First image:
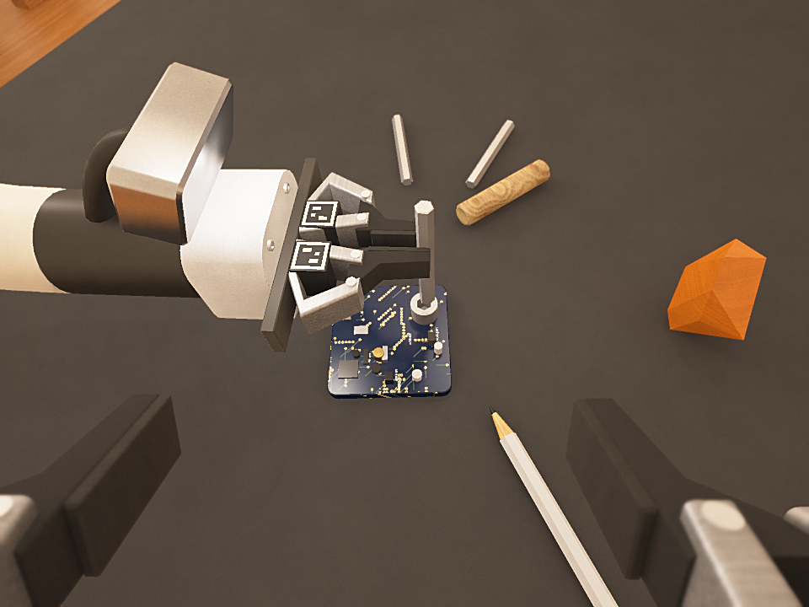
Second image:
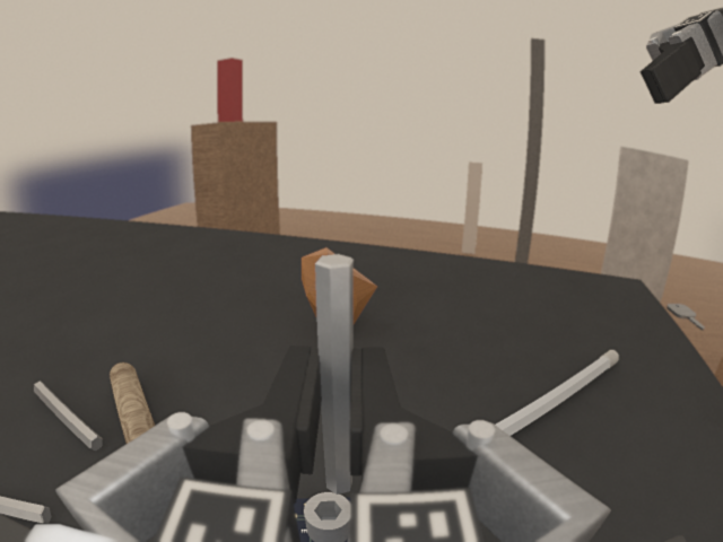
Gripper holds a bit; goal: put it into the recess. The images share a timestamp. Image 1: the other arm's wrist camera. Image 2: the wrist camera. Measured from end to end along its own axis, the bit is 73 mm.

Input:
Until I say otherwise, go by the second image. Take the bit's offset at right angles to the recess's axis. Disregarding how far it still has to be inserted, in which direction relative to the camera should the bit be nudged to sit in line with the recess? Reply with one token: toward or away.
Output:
toward

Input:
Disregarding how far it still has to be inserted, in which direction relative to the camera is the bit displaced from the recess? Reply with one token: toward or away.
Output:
away

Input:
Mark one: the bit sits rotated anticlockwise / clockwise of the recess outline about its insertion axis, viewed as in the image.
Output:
anticlockwise

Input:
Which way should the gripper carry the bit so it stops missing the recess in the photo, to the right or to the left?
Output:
It should carry it to the left.
